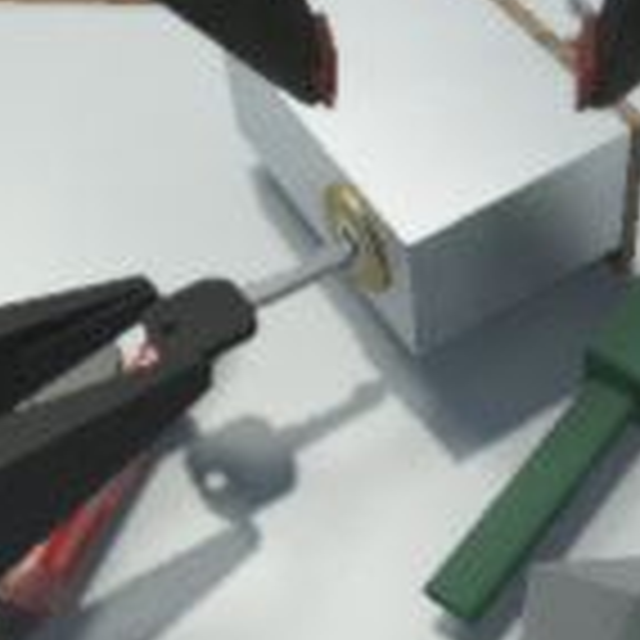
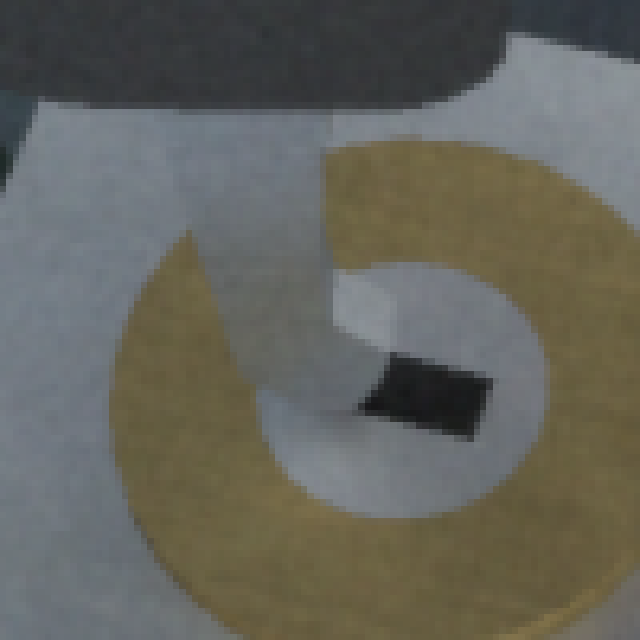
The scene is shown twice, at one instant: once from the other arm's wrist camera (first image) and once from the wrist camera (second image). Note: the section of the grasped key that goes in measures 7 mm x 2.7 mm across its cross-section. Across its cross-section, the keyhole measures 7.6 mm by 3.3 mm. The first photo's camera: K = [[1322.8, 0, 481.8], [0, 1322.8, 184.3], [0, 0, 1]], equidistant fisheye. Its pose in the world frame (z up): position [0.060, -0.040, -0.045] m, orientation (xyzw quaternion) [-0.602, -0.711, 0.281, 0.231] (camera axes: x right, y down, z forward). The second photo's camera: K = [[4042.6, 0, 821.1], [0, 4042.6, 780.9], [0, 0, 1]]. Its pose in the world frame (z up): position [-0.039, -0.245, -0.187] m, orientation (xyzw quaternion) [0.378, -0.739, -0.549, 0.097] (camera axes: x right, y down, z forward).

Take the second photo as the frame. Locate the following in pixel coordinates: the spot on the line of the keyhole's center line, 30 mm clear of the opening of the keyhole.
[323, 6]
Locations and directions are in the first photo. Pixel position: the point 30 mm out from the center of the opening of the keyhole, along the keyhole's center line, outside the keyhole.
[231, 301]
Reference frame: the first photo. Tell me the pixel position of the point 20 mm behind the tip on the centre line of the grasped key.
[272, 286]
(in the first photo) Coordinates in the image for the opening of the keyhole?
[351, 241]
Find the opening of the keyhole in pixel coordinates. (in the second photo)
[403, 390]
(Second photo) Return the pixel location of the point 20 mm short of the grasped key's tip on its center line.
[266, 155]
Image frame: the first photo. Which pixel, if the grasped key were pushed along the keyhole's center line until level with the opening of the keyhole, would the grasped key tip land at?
[357, 245]
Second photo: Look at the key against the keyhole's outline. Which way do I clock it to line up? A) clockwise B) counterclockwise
A
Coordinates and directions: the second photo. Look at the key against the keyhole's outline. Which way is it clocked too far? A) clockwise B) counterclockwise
B
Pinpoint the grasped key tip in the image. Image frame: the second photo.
[332, 382]
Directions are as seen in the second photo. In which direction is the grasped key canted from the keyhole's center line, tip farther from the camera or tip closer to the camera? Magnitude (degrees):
2 deg farther
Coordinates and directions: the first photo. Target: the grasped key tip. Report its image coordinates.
[352, 248]
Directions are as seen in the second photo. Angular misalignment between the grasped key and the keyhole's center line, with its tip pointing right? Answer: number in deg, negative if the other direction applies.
1
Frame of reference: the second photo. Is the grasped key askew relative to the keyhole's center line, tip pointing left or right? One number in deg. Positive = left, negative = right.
-1
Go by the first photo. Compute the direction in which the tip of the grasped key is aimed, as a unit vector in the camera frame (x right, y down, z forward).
[0.82, -0.39, 0.41]
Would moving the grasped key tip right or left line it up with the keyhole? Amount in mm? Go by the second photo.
3.0 mm right
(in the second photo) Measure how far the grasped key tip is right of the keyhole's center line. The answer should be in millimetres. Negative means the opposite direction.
-3.0
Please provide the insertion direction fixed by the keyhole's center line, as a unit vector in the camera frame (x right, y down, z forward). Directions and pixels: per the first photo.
[0.83, -0.42, 0.38]
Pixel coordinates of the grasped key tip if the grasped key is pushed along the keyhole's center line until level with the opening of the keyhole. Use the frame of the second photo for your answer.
[336, 396]
